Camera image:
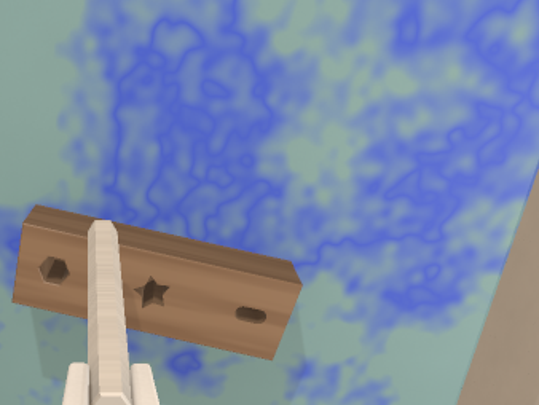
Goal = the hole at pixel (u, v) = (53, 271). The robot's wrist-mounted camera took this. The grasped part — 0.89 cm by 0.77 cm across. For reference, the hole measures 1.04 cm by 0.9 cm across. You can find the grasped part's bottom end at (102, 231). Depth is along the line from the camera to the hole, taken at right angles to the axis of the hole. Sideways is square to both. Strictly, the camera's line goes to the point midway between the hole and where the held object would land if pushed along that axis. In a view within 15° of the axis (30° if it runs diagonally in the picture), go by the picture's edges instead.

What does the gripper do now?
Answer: Swing the grasped part's rear end 9° left and 5° closer to the camera, pivoting on its tip. Roll it 10° clockwise, as seen from its rear end. Shift the grasped part 10 mm left and 23 mm farther from the camera. Then guide it straight in.
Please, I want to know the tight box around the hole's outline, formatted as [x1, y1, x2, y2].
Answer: [39, 257, 68, 284]
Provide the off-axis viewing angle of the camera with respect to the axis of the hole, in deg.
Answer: 23°
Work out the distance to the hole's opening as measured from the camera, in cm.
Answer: 21.2 cm
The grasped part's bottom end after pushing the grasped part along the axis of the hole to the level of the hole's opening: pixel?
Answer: (106, 218)
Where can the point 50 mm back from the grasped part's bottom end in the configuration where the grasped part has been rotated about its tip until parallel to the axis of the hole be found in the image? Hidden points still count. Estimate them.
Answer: (81, 295)
